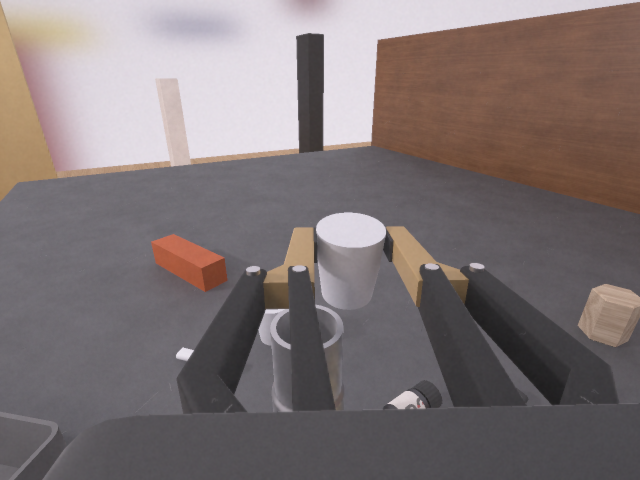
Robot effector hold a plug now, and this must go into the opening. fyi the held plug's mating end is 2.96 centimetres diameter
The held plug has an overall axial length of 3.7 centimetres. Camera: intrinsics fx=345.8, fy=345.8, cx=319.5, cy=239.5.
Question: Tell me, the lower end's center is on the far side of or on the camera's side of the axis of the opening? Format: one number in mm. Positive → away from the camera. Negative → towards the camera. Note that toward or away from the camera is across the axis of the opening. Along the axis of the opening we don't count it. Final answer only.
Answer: +12.3
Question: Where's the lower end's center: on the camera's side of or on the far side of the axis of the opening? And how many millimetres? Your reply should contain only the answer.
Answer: far side, 12.3 mm
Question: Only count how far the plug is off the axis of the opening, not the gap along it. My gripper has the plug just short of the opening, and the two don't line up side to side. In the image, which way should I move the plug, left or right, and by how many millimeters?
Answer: Left, 19.7 mm
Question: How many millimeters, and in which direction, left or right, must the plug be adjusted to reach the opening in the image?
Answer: 19.7 mm, left
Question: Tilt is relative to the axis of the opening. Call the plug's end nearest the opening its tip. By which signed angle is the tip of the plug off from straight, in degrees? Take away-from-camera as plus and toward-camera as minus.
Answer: +7°
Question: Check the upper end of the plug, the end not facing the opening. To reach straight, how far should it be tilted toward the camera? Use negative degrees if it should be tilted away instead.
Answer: -7°
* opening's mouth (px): (306, 325)
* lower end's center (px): (346, 292)
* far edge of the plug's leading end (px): (345, 276)
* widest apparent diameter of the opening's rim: 61 px
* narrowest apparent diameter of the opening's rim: 40 px
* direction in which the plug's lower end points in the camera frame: [-0.01, 0.85, 0.53]
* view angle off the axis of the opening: 51°
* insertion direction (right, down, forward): [0.00, 0.91, 0.42]
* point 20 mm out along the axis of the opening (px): (306, 291)
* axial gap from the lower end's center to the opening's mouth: 11.6 mm
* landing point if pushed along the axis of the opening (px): (346, 311)
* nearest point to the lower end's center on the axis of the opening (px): (306, 306)
